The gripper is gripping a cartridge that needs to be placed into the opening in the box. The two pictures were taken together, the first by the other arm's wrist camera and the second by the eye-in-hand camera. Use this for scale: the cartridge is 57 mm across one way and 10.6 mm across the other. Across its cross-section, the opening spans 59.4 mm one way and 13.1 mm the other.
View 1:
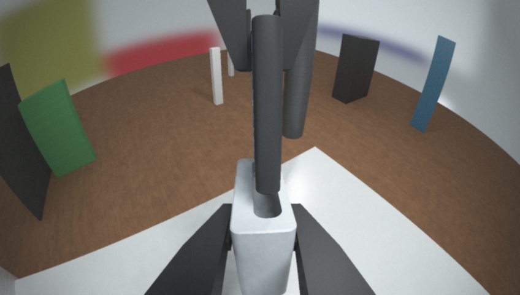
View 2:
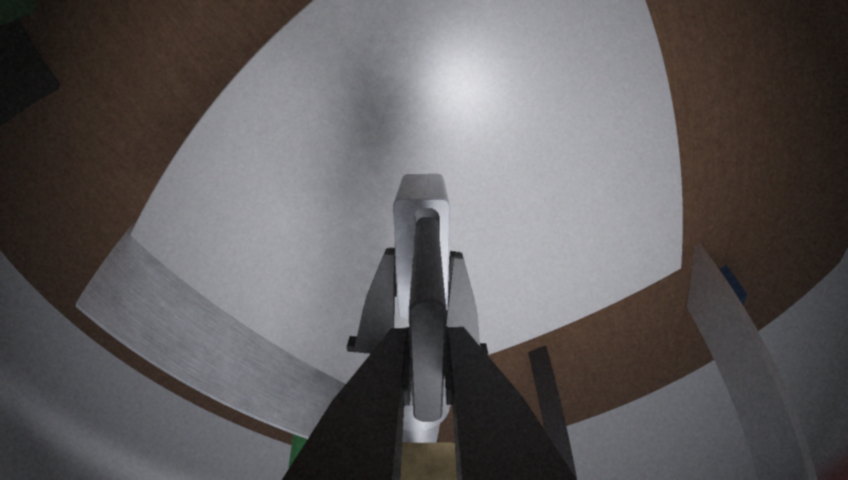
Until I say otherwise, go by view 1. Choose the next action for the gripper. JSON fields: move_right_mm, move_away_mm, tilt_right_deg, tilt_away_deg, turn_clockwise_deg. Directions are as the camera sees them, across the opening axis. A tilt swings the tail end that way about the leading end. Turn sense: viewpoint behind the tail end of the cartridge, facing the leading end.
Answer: {"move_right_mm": -0.1, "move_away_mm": -0.6, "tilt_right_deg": 0, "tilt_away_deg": 0, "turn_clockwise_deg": 0}
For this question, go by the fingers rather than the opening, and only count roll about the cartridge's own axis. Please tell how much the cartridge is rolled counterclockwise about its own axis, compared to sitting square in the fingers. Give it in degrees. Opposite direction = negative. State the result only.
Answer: -1.4
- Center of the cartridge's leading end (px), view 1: (264, 165)
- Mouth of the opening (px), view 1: (264, 182)
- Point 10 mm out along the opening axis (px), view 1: (264, 166)
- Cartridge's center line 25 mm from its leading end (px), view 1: (263, 119)
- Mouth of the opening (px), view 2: (427, 261)
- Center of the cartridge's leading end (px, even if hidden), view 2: (427, 271)
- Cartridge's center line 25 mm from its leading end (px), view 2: (427, 299)
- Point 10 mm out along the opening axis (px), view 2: (427, 271)
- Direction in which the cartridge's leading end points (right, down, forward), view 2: [0.01, -0.40, 0.92]
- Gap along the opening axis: 10.8 mm
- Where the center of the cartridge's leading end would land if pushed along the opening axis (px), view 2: (427, 261)
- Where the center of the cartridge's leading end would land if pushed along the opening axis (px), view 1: (264, 182)
